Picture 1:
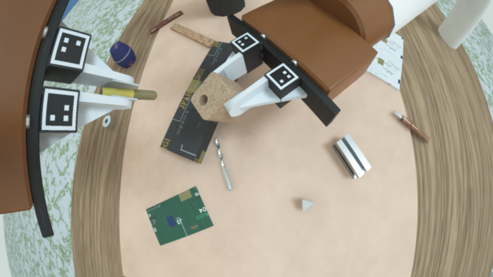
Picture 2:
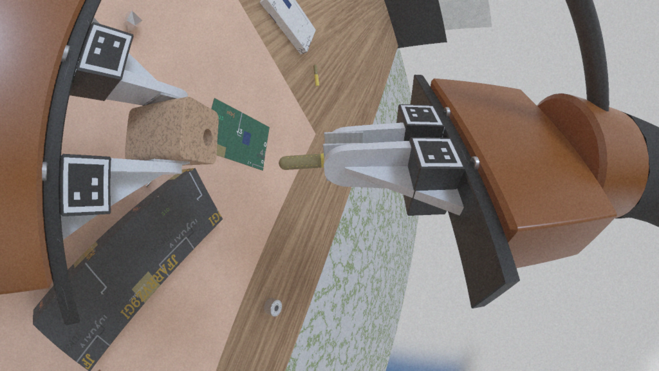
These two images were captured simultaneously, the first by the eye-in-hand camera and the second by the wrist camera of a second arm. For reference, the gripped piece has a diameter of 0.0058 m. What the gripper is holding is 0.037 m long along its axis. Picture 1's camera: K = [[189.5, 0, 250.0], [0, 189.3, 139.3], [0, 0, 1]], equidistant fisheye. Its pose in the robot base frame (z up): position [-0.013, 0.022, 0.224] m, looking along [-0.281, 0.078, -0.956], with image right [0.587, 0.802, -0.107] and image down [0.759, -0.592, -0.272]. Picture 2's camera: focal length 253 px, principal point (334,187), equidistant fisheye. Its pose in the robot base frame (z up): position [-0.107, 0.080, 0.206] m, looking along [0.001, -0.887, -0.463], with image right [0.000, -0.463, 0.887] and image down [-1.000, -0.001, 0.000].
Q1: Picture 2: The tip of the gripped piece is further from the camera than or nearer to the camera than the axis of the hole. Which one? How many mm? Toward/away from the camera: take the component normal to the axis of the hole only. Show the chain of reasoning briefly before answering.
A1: Picture 2: tip at (278,163), hole at (207,137)
Picture 1: tip at (156,95), hole at (203,99)
Let g be the gap along the axis, d the offset away from picture 2's camera, and s the offset downward in picture 2
s ≈ 11.9 mm
In picture 2 it looks 28.6 mm out along the axis: 0.86 g + 0.51 d - 0.03 s = 28.6
In picture 1 it looks 3.9 mm across the axis (down is positive): 0.92 d - 0.39 s = 3.9
Solving: g = 28.2 mm, d = 9.3 mm
So: 9.3 mm further
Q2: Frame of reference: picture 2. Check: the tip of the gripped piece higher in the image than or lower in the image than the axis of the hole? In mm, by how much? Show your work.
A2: Tip at (278,163), hole at (207,137)
Gap along the axis ≈ 28.1 mm
Pushed straight in, it lands at (219,165)
Its miss has a component of 27.9 px toward the bottom of the picture
Scale that way ≈ 2.35 px/mm
Offset = 27.9 / 2.35 = 11.9 mm
So: 11.9 mm lower
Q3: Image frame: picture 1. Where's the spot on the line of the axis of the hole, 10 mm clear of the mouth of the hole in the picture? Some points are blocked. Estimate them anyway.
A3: (193,97)
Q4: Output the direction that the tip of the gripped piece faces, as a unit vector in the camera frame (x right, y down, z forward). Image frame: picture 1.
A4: [0.45, -0.11, 0.89]
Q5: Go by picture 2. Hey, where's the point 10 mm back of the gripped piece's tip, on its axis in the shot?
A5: (302,161)
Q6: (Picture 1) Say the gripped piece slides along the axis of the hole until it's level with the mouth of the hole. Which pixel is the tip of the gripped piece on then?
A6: (187,101)
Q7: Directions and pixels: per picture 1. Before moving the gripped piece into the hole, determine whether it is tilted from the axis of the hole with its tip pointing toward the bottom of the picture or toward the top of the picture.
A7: up
